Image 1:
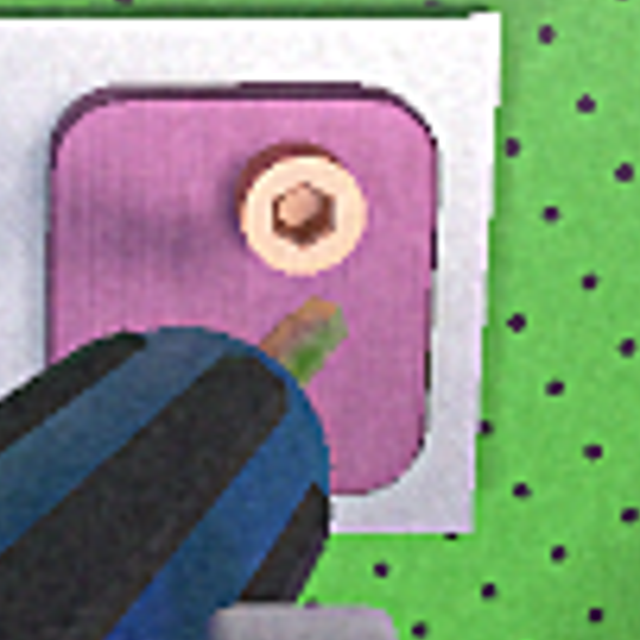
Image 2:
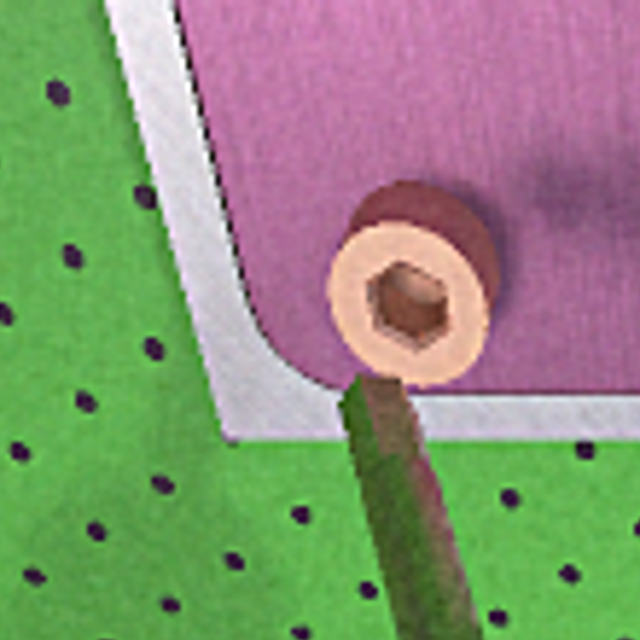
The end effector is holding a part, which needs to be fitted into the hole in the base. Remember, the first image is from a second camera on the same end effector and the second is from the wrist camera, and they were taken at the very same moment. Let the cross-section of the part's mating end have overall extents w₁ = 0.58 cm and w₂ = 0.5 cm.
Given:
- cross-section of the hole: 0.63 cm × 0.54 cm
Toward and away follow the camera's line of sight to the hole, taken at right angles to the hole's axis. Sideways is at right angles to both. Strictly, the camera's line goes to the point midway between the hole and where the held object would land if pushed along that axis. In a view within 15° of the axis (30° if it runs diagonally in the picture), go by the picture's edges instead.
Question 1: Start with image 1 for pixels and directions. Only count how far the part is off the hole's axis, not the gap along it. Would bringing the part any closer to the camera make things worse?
No

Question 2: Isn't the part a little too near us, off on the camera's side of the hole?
No

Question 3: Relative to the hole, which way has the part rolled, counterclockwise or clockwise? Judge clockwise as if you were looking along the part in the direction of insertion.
Counterclockwise

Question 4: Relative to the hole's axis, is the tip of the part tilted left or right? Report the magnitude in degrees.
Right, 11°

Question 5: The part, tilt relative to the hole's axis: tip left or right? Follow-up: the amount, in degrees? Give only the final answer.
Right, 11°

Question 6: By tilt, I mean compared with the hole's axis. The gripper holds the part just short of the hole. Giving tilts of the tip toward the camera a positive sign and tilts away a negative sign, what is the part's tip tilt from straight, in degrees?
-17°

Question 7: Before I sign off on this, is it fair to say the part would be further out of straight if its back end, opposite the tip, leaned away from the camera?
No

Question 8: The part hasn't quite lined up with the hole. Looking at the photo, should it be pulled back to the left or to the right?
It should be pulled back to the right.

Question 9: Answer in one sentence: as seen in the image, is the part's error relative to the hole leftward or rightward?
Its error is leftward.
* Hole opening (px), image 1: [304, 215]
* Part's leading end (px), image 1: [319, 324]
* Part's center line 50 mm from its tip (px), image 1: [225, 425]
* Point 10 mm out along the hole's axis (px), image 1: [319, 241]
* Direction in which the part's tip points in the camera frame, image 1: [0.29, -0.09, 0.95]
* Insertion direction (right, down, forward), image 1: [-0.01, -0.25, 0.97]
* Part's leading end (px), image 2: [375, 403]
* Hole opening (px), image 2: [408, 307]
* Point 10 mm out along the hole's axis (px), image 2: [389, 366]
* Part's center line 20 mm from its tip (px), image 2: [425, 582]
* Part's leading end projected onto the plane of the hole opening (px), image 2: [424, 253]
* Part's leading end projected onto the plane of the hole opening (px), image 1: [283, 253]

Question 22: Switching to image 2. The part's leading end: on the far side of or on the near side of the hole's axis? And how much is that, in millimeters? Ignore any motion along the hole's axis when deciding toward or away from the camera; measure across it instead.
Near side, 4.8 mm

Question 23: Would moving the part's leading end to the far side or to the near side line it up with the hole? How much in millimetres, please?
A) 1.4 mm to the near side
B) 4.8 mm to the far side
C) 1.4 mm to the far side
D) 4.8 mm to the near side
B
